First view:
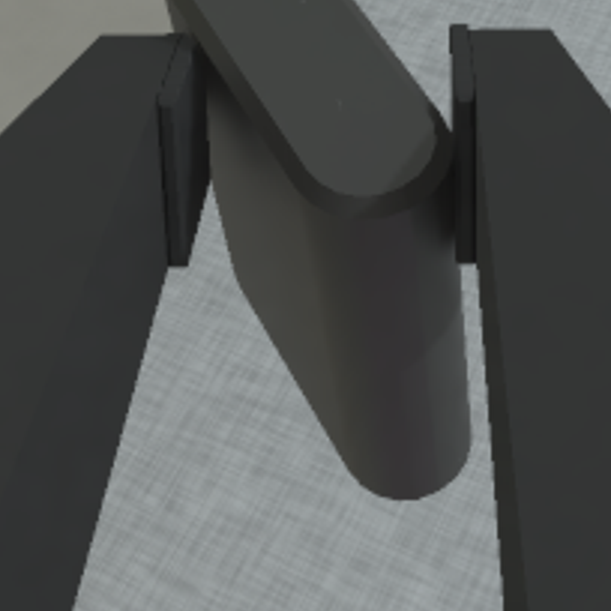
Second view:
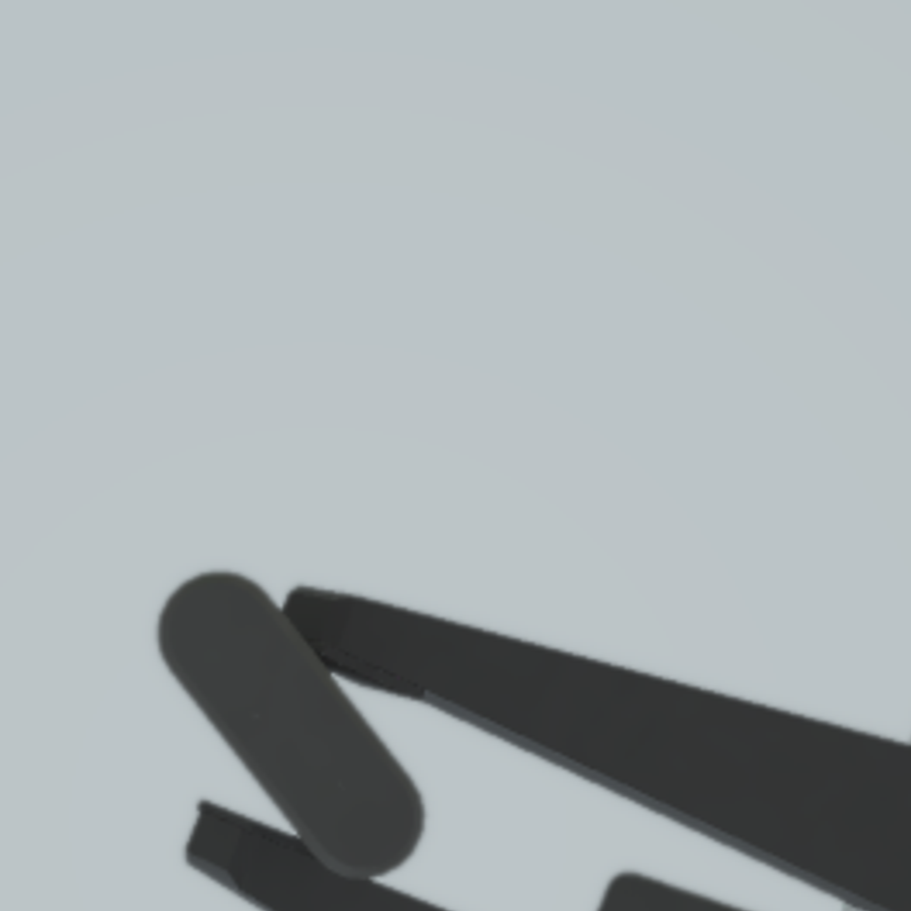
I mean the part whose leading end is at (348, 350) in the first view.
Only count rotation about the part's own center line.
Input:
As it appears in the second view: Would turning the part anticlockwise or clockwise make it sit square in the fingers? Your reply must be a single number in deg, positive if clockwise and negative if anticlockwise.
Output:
-30
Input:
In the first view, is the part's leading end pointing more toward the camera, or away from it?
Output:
Away
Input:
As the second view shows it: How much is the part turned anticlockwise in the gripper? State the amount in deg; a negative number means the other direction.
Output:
-30
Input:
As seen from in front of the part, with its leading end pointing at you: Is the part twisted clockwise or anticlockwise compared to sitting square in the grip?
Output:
Clockwise
